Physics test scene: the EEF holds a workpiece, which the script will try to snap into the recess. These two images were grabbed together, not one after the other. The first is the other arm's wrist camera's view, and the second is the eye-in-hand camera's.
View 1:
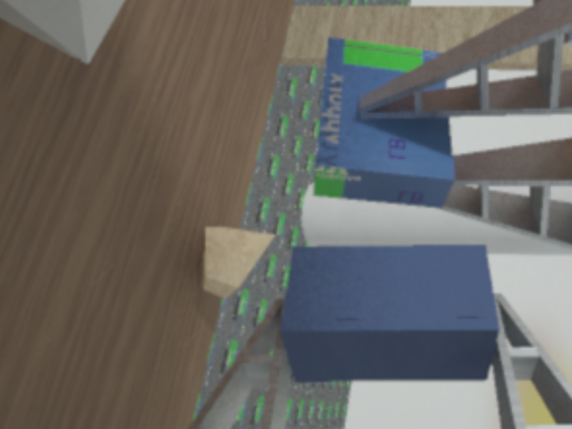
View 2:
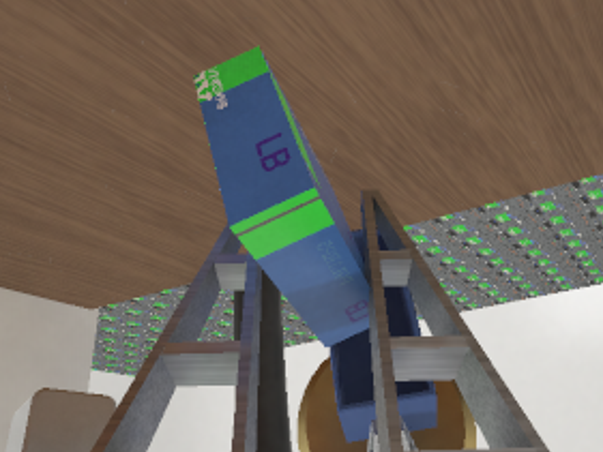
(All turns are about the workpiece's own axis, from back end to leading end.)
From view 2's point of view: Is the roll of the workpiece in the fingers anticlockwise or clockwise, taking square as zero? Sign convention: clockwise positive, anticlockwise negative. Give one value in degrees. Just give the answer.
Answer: -16.7
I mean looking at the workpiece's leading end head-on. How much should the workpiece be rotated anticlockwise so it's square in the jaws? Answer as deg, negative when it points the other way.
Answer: 16.7
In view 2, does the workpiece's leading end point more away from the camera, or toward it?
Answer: away
